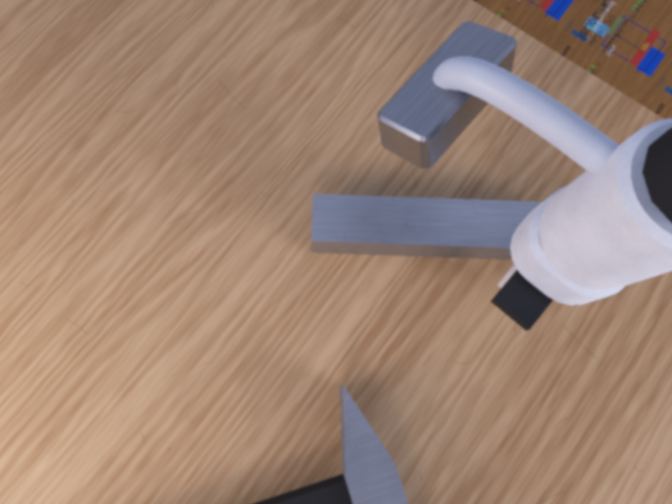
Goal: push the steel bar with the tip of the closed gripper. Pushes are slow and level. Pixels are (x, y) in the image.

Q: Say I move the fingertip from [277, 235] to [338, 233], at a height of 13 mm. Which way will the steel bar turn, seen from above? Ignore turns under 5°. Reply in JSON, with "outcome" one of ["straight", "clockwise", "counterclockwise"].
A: {"outcome": "straight"}
